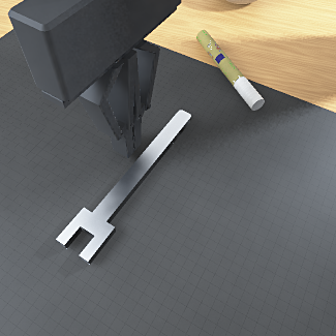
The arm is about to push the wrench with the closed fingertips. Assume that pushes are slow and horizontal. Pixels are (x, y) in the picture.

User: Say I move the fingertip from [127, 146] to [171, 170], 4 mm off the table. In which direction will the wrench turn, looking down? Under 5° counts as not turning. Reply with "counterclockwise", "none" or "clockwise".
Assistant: clockwise
